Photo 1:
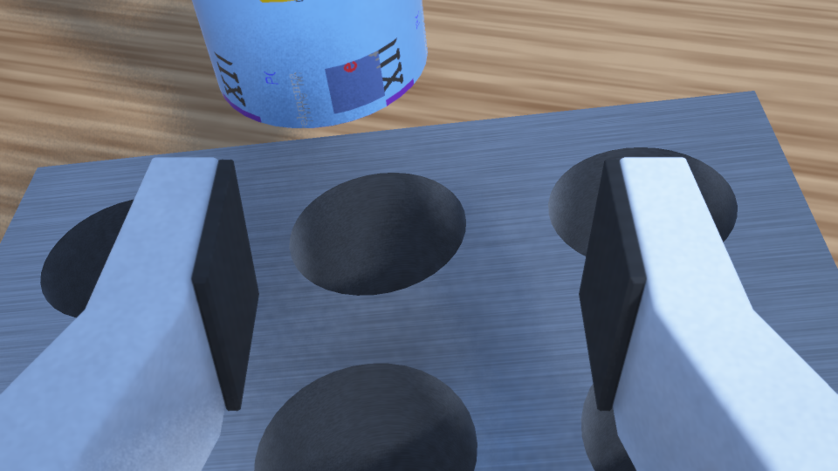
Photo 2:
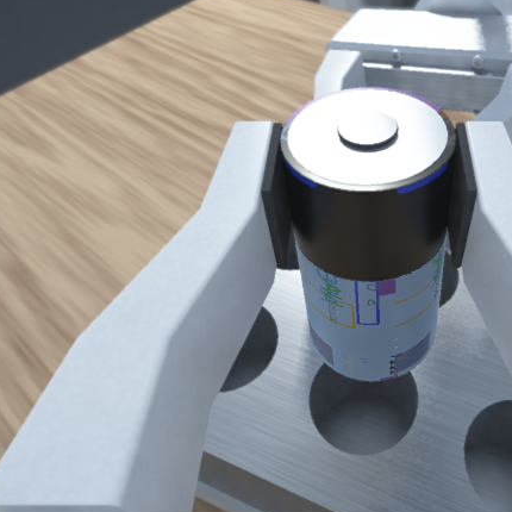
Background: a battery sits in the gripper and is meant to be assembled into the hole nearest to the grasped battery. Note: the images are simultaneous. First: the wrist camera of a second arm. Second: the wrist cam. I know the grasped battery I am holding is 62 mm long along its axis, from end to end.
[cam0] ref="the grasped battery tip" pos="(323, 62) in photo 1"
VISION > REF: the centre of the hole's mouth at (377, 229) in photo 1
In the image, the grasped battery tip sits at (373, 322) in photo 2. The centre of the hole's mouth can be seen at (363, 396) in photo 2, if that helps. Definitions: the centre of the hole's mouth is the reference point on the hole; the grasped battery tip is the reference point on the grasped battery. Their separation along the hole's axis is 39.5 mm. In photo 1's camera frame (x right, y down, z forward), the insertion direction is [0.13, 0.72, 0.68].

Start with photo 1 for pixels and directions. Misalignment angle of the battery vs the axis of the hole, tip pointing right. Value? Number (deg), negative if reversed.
-1
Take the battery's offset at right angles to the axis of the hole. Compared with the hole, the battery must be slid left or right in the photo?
Right
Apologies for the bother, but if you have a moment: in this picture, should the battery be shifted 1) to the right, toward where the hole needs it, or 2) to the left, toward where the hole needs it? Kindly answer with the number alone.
1
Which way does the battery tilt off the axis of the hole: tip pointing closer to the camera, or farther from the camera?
farther
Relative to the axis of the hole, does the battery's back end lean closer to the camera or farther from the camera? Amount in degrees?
closer, 4 degrees
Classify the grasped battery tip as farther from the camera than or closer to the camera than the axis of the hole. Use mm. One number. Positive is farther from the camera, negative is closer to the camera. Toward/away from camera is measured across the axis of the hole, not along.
-3.0
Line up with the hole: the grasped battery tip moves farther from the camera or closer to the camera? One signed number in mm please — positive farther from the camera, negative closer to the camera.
3.0
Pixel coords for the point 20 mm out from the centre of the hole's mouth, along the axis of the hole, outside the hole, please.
(358, 146)
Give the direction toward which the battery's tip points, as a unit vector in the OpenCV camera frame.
[0.10, 0.69, 0.72]
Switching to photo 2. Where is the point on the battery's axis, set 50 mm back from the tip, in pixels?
(369, 176)
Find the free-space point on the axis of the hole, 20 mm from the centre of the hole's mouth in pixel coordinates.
(362, 366)
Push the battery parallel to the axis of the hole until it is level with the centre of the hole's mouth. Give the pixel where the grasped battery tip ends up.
(373, 388)
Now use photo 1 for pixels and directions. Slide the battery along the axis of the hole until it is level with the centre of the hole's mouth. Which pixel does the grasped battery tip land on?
(366, 243)
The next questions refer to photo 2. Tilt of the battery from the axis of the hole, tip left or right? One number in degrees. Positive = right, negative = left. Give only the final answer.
1
